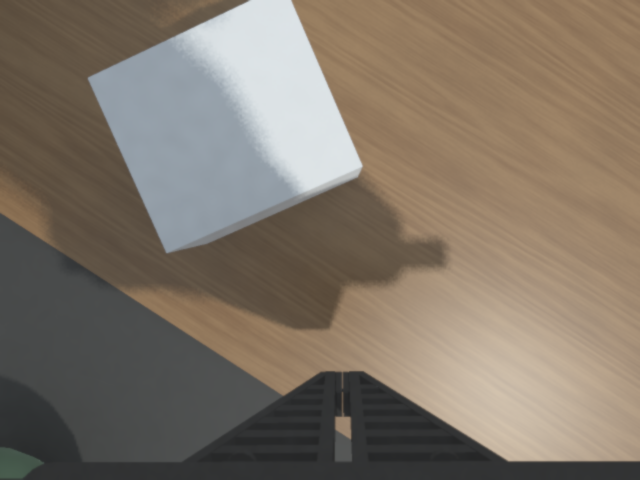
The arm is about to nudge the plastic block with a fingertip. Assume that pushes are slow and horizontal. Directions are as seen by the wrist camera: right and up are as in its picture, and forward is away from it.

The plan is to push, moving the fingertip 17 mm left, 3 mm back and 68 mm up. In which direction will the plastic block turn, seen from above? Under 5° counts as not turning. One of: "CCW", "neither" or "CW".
CCW

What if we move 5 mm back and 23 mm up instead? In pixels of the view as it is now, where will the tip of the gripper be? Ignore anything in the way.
(342, 307)
